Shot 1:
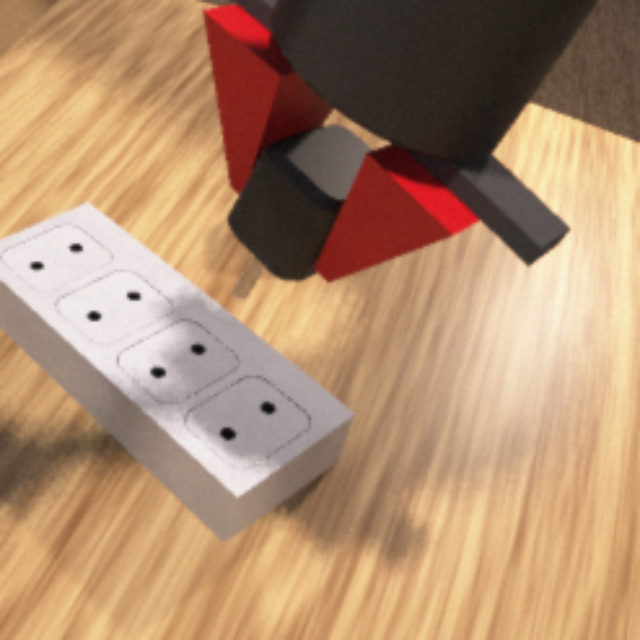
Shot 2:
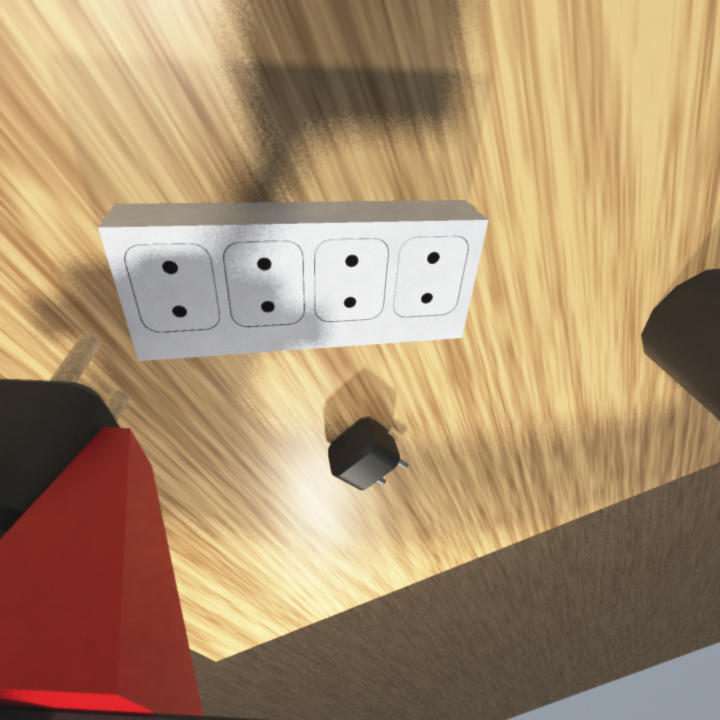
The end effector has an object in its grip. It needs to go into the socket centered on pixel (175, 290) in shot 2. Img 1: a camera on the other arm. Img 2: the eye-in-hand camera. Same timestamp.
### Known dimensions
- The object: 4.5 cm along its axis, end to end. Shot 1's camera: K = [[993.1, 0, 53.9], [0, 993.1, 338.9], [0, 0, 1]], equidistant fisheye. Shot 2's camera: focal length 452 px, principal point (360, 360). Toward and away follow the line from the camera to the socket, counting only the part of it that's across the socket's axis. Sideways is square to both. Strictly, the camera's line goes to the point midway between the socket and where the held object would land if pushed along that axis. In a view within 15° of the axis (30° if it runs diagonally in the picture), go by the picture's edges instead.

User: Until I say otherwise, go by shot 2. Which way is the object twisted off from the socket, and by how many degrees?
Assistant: Counterclockwise, 3°
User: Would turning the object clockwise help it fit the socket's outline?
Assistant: Yes.
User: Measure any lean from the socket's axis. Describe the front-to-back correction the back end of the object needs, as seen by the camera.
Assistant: Leaning toward the camera
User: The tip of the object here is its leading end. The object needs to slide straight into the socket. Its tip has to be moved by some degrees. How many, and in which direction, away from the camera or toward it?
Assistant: 14 degrees, away from the camera.
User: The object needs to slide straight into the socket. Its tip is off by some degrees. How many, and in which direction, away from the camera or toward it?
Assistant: 14 degrees, toward the camera.
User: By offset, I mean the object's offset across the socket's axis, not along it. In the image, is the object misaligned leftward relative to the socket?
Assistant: Yes
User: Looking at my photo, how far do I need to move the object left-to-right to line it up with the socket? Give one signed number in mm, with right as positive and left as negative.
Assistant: +11.0 mm
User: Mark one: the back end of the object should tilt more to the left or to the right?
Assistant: right
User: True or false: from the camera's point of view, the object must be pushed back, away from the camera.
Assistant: True
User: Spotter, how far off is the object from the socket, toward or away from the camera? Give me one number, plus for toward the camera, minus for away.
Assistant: +13.1 mm
